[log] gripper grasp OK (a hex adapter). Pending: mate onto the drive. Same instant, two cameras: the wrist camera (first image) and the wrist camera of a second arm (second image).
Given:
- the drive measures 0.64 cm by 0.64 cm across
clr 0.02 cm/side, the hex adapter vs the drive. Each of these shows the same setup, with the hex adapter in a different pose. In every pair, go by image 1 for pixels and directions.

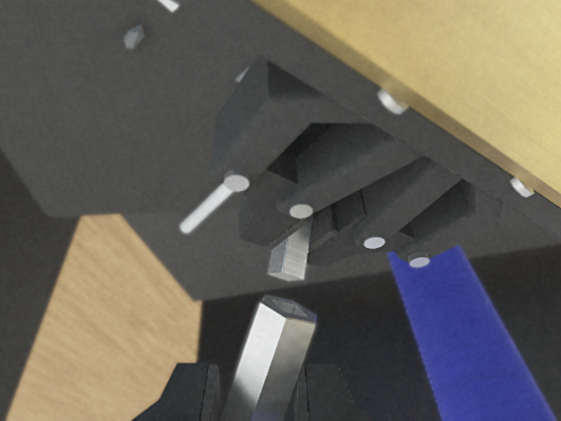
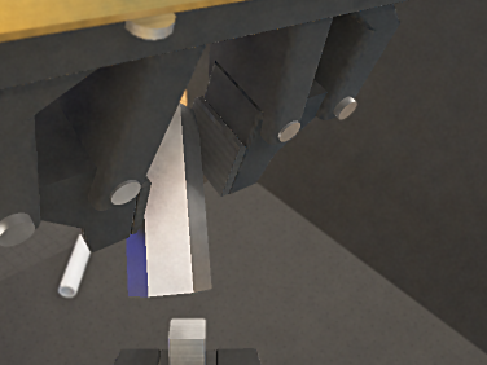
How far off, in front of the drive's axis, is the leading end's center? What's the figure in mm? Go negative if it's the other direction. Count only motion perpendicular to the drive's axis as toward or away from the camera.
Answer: -2.2
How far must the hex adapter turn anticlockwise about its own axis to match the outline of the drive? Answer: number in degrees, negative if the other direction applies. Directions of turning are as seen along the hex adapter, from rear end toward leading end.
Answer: -6
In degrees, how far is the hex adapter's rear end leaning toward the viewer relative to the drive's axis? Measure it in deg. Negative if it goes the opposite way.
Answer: -23
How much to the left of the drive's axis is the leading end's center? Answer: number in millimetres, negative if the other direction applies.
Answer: -2.1
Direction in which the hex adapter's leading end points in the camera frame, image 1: [0.33, -0.94, 0.02]

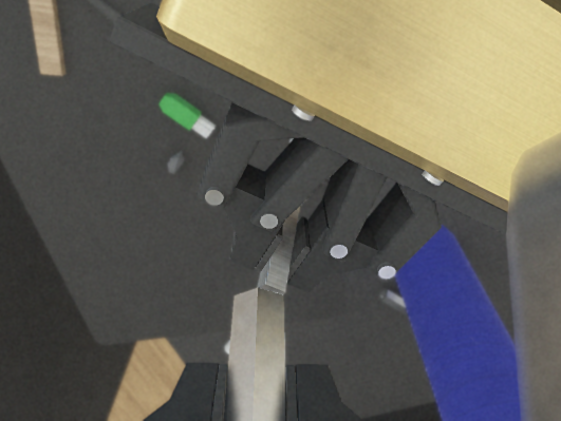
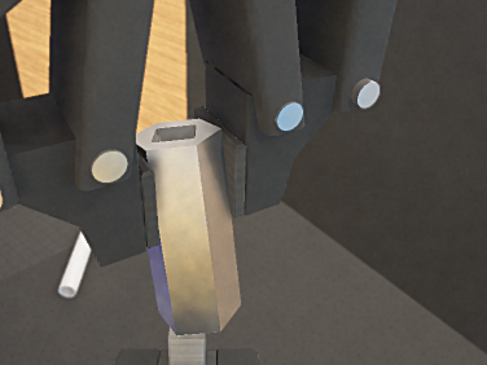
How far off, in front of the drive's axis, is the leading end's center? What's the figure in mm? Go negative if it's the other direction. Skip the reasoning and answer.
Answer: 0.2
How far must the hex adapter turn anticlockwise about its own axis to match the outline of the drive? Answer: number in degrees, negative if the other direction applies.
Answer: 1
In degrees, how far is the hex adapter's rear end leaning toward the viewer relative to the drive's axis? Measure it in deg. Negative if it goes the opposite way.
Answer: 6
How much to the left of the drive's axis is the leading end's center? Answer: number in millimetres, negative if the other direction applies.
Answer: 2.3
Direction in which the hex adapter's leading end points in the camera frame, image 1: [0.02, -0.67, 0.74]
